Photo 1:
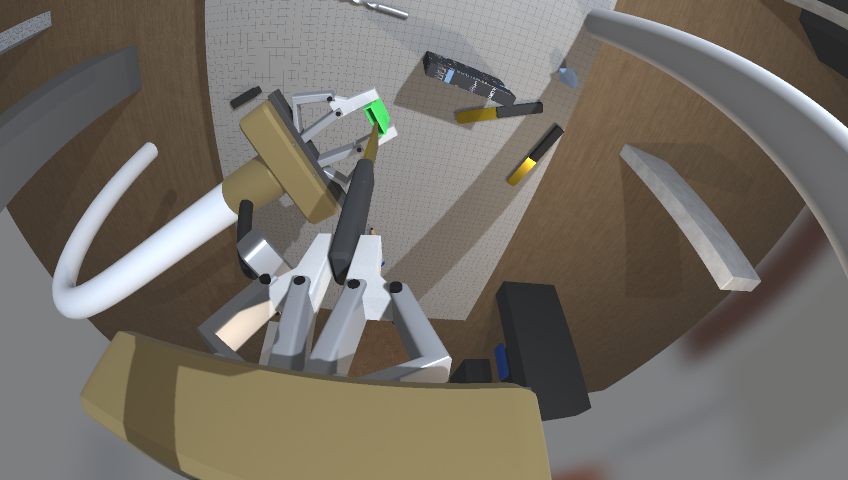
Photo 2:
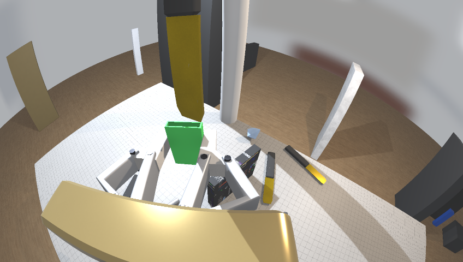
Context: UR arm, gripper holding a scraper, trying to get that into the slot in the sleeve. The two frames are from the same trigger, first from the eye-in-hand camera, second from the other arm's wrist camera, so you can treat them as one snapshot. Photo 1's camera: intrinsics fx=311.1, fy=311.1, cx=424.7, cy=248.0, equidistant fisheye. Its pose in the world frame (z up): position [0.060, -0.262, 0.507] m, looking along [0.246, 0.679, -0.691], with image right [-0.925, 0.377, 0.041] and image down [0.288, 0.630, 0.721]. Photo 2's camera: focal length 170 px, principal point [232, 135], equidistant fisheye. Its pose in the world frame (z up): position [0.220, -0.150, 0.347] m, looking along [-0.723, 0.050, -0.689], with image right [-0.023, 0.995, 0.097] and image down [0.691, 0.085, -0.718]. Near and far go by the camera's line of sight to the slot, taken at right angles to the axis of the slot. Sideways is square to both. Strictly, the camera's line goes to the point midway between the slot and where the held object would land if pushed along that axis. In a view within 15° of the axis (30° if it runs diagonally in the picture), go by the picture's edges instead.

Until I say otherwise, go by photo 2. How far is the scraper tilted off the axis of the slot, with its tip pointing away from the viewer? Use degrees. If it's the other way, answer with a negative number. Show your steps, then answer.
If it were straight, the scraper would be seen about 53° from end-on
It's seen about 53° from end-on
Its tail end leans 53 - 53 = 0°
So: 0
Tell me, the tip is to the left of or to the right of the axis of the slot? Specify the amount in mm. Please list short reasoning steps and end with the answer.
Tip at [191, 118], slot at [183, 124]
Gap along the axis ≈ 5.4 mm
Pushed straight in, it lands at [192, 124]
Its miss has a component of 8.8 px to the right
Scale that way ≈ 1.35 px/mm
Offset = 8.8 / 1.35 = 6.5 mm
So: Right, 6.5 mm
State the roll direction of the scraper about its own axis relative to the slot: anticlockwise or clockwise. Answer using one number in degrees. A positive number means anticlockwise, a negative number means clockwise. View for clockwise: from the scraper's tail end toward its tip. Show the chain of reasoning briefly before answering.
Across its tip, its midline runs from [182, 115] to [200, 122]
Matched to the slot, that would run from [180, 118] to [202, 119]
So it's rolled about 24° clockwise
So: -24
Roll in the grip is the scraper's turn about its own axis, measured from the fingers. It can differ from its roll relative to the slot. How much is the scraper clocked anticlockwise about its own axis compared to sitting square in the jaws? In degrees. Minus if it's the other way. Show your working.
Across its tip, its midline runs from [182, 115] to [200, 122]
Square in the fingers, that would run from [182, 115] to [201, 122]
So it's rolled about 0°
So: 0
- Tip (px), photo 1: [377, 131]
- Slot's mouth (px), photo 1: [374, 121]
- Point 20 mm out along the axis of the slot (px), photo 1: [371, 130]
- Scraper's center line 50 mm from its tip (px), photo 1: [370, 158]
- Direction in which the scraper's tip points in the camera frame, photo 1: [-0.02, -0.69, 0.73]
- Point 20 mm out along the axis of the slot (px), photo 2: [179, 101]
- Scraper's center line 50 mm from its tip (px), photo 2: [183, 49]
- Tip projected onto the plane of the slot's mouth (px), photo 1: [378, 128]
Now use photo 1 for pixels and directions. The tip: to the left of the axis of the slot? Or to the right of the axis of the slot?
Right
